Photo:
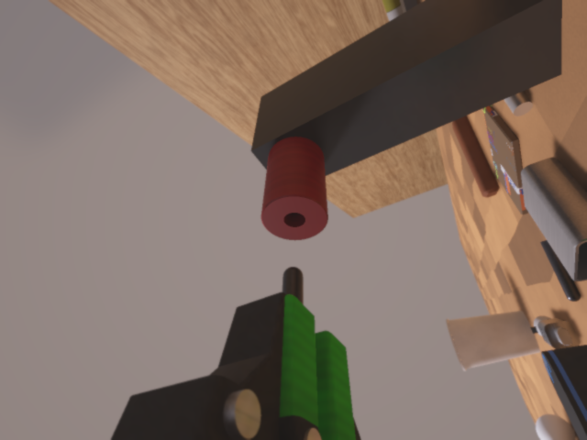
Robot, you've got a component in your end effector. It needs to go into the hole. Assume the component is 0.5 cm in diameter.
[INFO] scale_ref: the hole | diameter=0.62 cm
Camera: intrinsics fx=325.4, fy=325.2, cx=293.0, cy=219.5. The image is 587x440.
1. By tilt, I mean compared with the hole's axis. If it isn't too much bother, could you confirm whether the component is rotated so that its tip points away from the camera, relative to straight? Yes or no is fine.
Yes

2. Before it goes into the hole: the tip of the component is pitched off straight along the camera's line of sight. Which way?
Away from the lens
